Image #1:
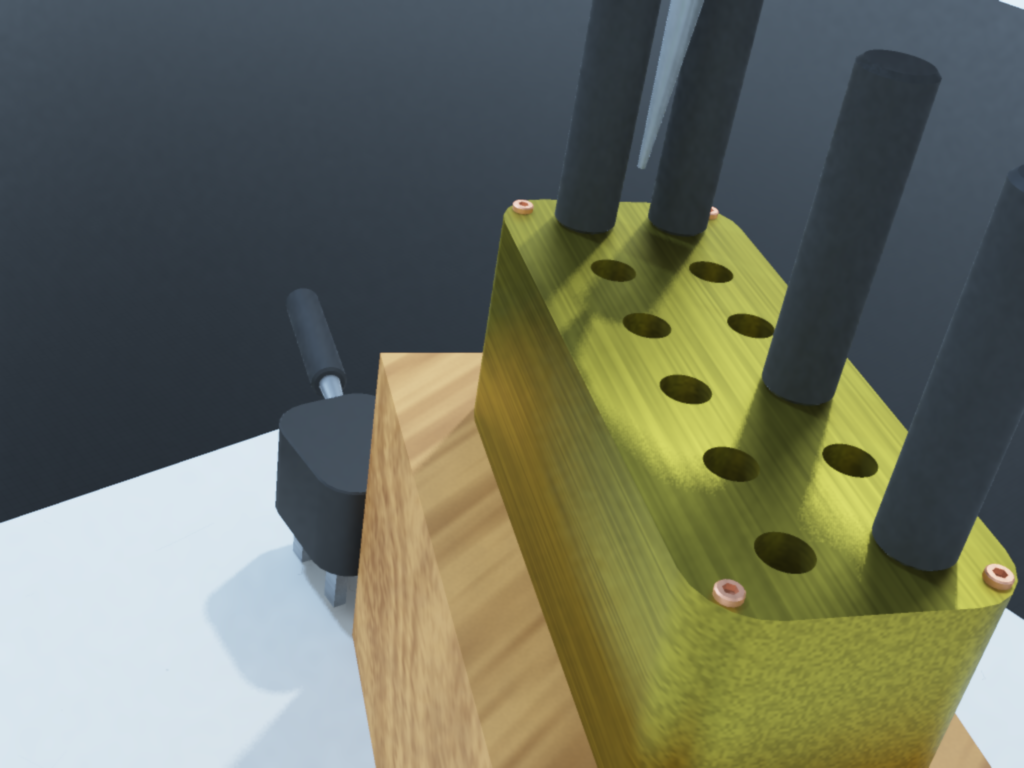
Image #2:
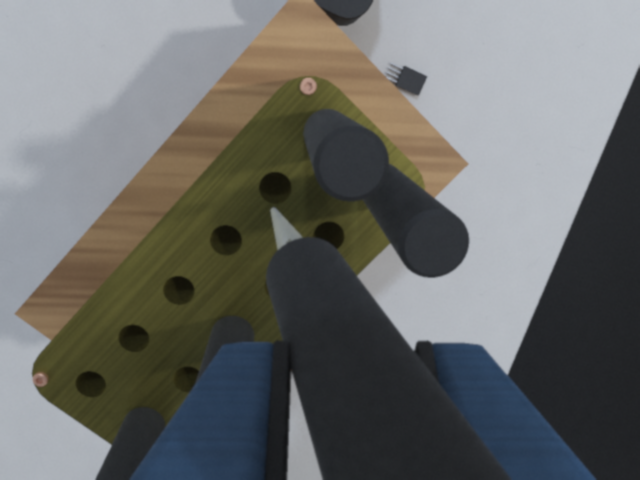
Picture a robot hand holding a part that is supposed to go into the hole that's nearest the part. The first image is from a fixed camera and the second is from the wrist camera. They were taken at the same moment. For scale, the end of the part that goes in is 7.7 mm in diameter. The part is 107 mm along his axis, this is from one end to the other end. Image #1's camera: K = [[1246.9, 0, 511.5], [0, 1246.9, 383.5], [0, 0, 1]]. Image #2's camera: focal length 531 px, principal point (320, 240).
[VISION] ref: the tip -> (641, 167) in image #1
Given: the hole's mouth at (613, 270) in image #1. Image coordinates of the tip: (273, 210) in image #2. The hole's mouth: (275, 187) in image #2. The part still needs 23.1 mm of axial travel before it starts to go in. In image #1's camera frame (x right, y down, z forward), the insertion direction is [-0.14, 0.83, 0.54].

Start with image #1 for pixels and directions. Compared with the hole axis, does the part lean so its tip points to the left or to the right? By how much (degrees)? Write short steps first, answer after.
Tip at (641, 167)
30 mm back along its center line: (684, 12)
If it were straight, that would be at (673, 14)
The difference has a component of 9.5 px to the right
At about 5.5 px/mm, that's 9.5 / 5.5 = 1.7 mm
Its rear end leans asin(1.7 / 30) = 3° that way, so its tip points to the left
Final answer: 3° left

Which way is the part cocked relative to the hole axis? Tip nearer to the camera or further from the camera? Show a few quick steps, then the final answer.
If it were straight, the part would be seen about 68° from end-on
It's seen about 76° from end-on
Its rear end leans 76 - 68 = 8° further from the camera, so its tip points nearer to the camera
Final answer: Nearer

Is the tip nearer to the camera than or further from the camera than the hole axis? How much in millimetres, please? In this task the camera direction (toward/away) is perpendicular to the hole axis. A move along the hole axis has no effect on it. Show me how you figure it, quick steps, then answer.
Tip at (641, 167), hole at (613, 270)
Gap along the axis ≈ 23.1 mm
Pushed straight in, it lands at (618, 272)
Its miss has a component of 1.0 px nearer to the camera
Scale that way ≈ 2.2 px/mm
Offset = 1.0 / 2.2 = 0.5 mm
Final answer: 0.5 mm nearer
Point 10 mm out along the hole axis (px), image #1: (622, 226)
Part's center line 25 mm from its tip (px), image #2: (287, 238)
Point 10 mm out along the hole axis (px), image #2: (274, 194)
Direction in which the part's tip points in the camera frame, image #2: [-0.20, -0.28, 0.94]
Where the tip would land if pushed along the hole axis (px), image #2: (275, 192)

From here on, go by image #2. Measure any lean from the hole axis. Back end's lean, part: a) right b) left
a

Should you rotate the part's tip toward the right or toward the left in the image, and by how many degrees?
Toward the right, 8°
